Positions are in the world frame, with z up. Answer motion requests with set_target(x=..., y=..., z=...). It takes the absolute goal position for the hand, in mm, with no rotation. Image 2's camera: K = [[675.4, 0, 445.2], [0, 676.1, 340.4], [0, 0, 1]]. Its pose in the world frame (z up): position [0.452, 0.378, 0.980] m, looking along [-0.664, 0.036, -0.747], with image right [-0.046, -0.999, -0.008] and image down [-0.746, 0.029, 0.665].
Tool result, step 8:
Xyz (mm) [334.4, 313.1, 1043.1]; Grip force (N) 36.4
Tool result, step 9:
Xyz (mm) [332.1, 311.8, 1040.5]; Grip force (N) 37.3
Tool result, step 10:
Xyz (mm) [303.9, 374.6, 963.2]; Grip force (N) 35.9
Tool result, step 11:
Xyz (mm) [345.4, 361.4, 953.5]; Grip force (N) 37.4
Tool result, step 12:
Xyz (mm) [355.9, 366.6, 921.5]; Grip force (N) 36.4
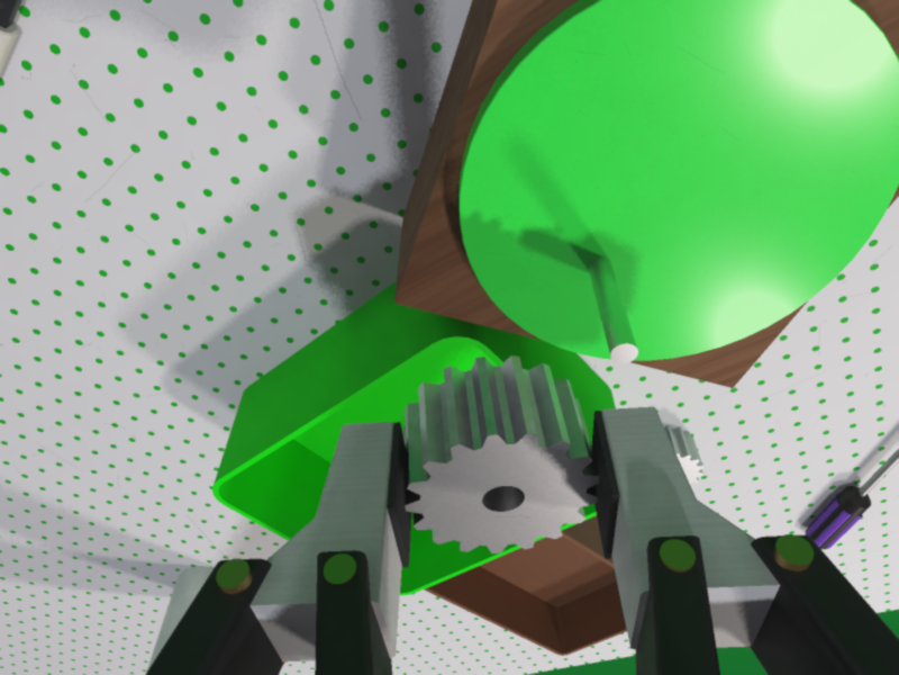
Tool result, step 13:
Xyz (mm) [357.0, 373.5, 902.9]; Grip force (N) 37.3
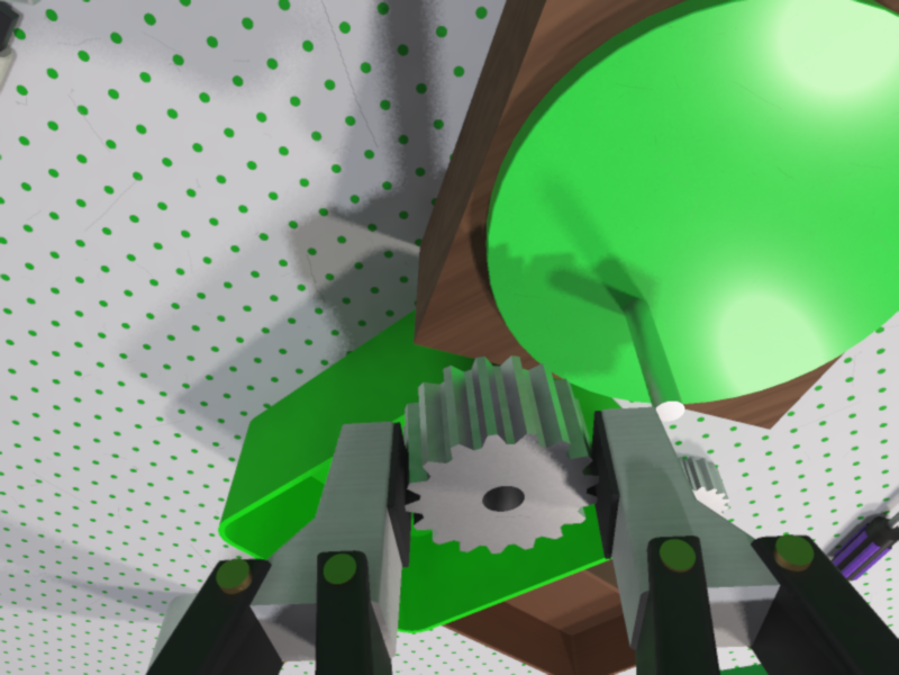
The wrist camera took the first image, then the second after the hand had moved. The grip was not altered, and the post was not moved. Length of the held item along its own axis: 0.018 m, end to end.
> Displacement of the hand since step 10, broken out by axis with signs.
[53.1, -1.1, -60.3]

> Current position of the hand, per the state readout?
[357.0, 373.5, 902.9]
